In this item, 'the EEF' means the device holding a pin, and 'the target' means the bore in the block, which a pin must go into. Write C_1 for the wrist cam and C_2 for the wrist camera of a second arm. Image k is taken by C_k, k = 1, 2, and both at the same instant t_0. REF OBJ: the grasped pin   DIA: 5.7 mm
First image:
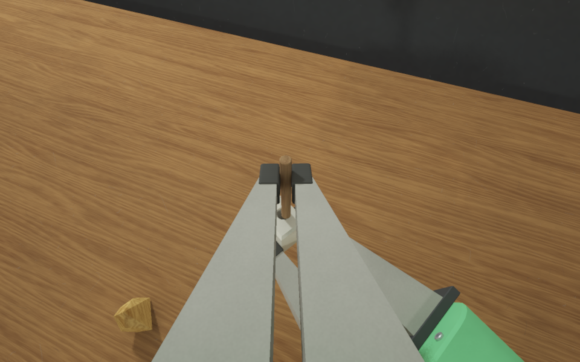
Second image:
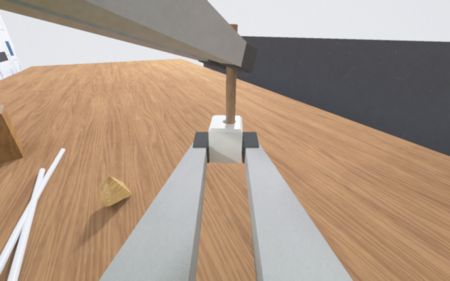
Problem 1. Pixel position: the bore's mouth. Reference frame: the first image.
(283, 213)
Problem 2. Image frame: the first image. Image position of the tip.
(286, 214)
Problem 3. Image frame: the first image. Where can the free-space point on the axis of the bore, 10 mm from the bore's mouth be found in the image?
(282, 205)
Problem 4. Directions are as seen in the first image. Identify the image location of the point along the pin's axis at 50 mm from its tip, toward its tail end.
(285, 163)
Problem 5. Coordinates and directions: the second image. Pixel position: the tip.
(230, 122)
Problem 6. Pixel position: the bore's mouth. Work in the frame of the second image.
(229, 121)
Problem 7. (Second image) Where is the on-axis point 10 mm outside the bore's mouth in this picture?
(229, 105)
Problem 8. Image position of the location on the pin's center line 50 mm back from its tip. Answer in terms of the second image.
(232, 30)
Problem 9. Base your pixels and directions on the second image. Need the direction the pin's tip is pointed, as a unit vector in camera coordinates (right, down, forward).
[-0.01, 0.89, 0.46]
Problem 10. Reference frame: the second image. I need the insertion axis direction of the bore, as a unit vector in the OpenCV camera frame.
[-0.01, 0.89, 0.46]
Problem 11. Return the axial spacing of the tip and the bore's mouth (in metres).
0.000 m
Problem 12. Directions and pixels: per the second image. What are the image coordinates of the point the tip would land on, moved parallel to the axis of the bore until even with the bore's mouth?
(230, 122)
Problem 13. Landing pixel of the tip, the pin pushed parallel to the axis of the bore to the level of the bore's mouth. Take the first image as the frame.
(286, 214)
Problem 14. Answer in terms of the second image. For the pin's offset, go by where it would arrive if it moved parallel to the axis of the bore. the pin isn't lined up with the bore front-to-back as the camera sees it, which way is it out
forward, toward the camera
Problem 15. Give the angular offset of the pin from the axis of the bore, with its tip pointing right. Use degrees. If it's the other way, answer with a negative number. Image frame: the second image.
0
